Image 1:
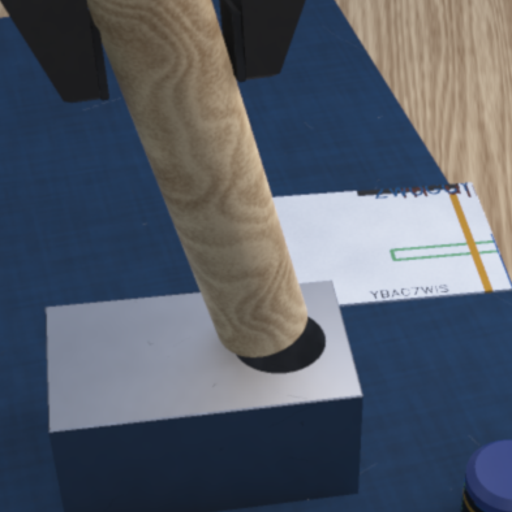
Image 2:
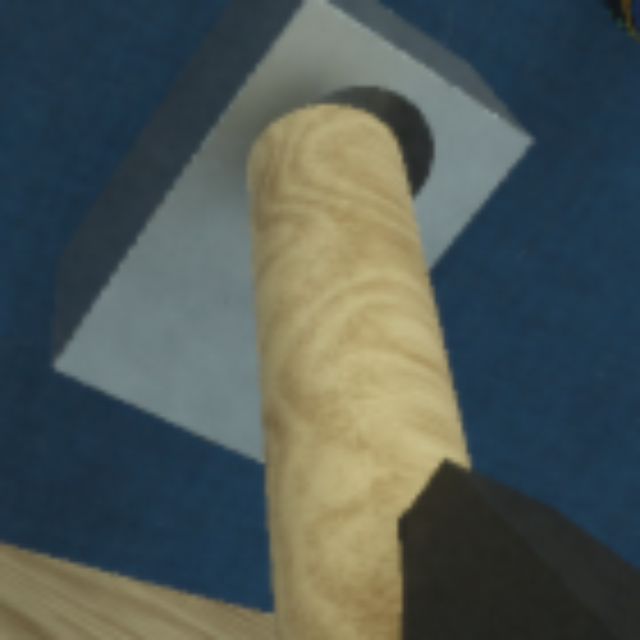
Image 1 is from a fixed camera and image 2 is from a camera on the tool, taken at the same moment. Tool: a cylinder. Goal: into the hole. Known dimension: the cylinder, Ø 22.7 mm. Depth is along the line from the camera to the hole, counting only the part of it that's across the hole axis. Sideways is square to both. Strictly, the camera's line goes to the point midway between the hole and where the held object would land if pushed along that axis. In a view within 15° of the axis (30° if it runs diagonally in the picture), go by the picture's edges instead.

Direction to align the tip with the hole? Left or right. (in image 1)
Right

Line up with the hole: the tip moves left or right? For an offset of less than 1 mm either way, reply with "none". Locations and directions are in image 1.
Right
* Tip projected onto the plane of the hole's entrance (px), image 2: (321, 161)

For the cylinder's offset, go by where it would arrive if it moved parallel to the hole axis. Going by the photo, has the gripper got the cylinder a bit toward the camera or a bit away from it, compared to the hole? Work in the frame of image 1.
A bit away from the camera, 4.0 mm.
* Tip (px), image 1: (262, 321)

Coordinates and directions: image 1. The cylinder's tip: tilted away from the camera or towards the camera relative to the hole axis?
Away

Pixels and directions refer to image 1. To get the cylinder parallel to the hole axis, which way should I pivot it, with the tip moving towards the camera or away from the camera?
Towards
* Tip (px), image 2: (324, 168)
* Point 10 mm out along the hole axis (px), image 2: (373, 186)
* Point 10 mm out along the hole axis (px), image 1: (278, 310)
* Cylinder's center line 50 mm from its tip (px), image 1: (209, 170)
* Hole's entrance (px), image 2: (359, 157)
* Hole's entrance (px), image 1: (279, 340)
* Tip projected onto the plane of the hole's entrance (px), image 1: (262, 330)
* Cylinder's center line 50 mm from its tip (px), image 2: (361, 430)
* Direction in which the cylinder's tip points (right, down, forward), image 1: [0.14, 0.64, 0.75]

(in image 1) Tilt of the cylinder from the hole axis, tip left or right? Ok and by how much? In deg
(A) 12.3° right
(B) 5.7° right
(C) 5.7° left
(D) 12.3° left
A

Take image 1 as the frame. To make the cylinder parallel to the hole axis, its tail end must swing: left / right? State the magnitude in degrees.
Right, 12.3°

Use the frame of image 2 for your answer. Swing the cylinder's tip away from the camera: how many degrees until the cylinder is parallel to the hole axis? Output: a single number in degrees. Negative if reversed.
9.5

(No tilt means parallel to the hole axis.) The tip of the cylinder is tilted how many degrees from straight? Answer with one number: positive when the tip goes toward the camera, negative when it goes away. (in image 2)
+9.5°
